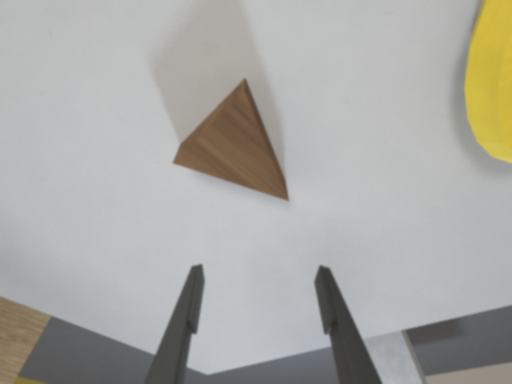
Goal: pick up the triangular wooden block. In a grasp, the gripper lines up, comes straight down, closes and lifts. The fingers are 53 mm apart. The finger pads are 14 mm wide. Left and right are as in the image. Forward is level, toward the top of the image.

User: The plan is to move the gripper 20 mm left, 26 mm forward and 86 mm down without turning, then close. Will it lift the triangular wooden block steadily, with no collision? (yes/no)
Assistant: no
